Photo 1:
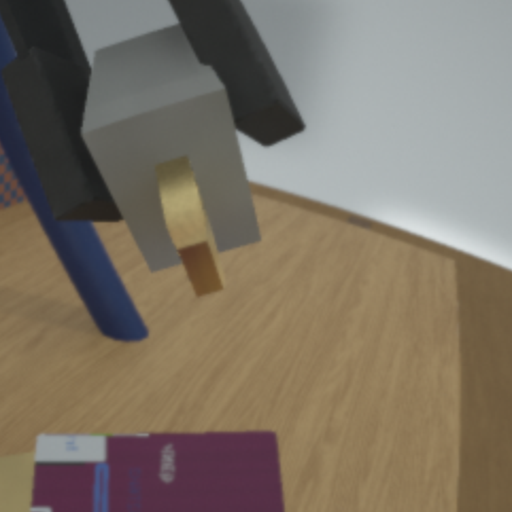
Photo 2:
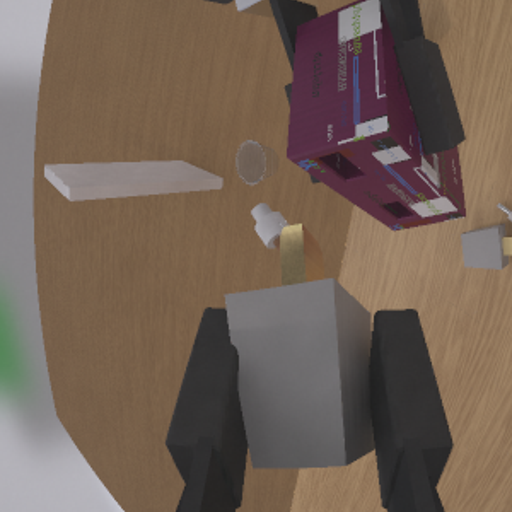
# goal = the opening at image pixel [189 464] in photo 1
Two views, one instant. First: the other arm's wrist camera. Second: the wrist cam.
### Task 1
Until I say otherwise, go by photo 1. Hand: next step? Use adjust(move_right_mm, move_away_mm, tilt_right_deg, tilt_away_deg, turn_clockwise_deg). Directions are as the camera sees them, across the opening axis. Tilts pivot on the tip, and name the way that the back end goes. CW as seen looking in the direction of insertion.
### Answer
adjust(-3.3, 16.4, 8, 1, -16)
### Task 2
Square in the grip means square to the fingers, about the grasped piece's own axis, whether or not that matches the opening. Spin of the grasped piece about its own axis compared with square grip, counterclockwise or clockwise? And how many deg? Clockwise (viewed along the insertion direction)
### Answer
counterclockwise, 18 deg
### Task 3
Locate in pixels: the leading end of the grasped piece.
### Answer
(201, 270)
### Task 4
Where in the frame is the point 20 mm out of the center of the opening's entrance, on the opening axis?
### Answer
(186, 357)
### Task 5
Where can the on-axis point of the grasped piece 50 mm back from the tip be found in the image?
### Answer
(160, 102)
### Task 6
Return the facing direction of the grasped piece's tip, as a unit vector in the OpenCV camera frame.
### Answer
[0.16, 0.83, -0.53]
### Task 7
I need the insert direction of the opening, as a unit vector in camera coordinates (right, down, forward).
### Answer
[0.03, 0.83, -0.55]
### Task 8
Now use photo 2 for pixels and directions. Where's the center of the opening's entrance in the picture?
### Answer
(342, 168)
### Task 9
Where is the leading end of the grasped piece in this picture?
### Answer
(301, 234)
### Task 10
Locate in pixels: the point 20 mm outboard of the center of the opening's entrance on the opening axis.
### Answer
(342, 230)
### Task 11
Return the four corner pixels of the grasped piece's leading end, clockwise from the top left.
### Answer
(283, 227), (301, 223), (317, 241), (301, 244)
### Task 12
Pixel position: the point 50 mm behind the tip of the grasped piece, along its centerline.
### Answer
(319, 437)
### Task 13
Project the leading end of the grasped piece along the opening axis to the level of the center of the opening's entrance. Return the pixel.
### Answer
(305, 146)
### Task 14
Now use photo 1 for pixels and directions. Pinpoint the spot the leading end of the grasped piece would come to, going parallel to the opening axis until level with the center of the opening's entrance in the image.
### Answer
(210, 418)
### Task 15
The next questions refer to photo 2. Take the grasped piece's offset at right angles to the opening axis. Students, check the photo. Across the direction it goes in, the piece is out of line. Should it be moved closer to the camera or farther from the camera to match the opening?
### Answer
Farther
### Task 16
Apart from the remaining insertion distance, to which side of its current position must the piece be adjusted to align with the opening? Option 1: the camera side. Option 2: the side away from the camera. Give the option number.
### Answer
2
